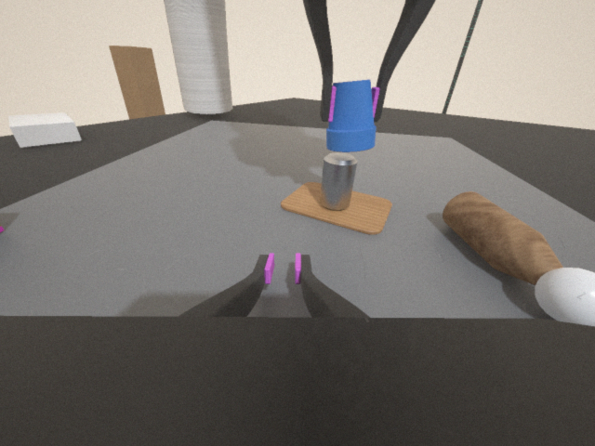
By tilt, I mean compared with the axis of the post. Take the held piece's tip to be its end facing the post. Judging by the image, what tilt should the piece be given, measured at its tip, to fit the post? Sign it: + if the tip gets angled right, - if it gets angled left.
-8°
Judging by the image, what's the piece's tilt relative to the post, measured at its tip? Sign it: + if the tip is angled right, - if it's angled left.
8°
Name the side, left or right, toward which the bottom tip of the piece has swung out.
right
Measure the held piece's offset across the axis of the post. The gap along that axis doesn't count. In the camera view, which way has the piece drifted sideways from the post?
To the right
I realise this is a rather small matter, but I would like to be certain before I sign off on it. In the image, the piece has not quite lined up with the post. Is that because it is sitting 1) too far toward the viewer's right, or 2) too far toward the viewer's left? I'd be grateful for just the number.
1
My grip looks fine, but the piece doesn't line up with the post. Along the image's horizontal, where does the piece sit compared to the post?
To the right of it.
